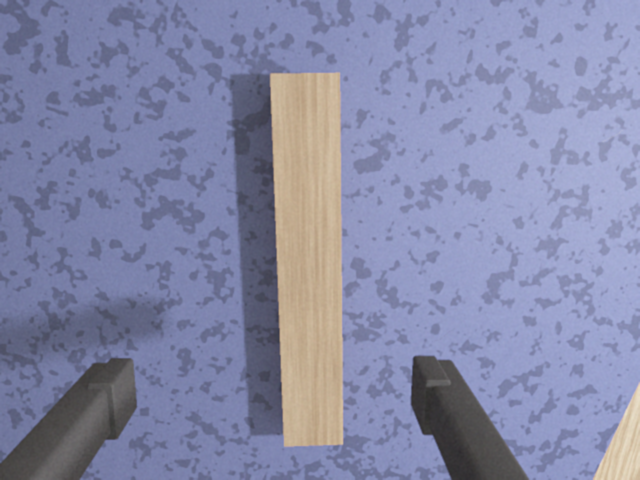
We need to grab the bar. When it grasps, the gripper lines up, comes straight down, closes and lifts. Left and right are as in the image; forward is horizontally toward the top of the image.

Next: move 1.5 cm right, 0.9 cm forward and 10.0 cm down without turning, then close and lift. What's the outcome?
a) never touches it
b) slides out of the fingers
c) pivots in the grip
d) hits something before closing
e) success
e

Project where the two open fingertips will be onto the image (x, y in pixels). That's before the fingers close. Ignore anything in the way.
(227, 270) and (398, 270)
